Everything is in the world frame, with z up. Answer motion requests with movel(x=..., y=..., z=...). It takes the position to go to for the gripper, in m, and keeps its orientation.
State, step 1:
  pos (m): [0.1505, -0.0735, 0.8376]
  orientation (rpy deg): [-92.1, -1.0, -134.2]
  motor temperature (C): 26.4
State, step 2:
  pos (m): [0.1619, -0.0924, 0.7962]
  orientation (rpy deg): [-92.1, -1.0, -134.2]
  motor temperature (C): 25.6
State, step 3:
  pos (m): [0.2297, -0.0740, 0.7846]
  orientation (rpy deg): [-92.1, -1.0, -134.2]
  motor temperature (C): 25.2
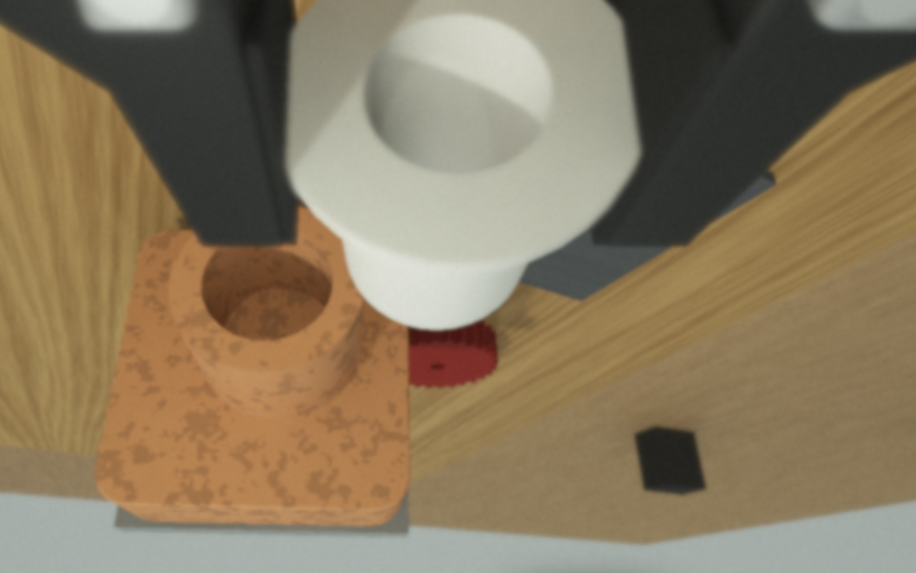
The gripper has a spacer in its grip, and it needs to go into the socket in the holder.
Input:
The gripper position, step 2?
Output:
[0.1619, -0.0924, 0.7962]
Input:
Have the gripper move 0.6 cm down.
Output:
movel(x=0.2297, y=-0.0740, z=0.7786)
